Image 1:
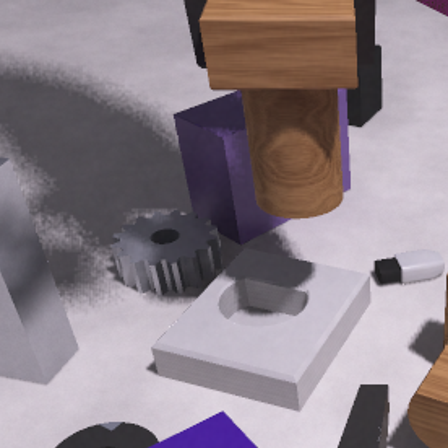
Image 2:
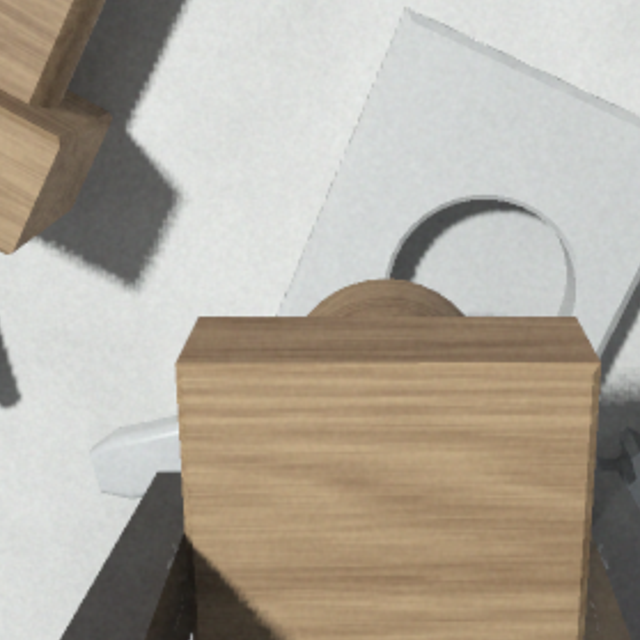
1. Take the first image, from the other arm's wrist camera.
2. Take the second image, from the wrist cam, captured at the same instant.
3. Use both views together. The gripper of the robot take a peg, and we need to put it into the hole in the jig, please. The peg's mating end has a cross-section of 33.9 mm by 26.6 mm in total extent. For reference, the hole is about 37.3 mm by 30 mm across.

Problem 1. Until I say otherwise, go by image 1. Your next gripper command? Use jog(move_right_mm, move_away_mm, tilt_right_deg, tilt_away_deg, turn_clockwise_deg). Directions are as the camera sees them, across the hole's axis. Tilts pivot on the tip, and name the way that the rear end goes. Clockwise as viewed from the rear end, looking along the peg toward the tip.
jog(-19.6, -2.2, 0, -1, 24)
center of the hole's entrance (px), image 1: (263, 297)
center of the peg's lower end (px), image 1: (299, 197)
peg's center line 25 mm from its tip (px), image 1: (294, 135)
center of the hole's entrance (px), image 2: (482, 295)
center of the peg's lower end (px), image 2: (385, 378)
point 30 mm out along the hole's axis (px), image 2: (494, 332)
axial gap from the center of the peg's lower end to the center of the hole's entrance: 44.2 mm
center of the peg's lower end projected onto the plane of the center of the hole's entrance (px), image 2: (384, 316)
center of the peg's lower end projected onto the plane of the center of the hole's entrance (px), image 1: (309, 290)
